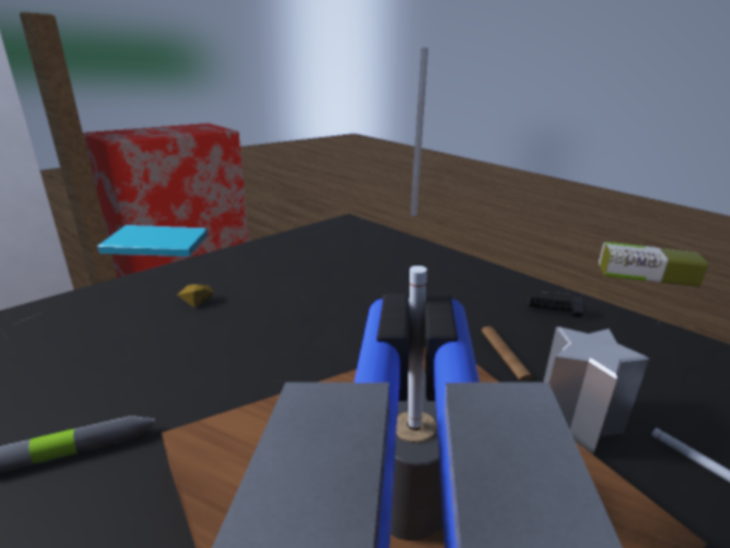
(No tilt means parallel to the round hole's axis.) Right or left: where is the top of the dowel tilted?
left
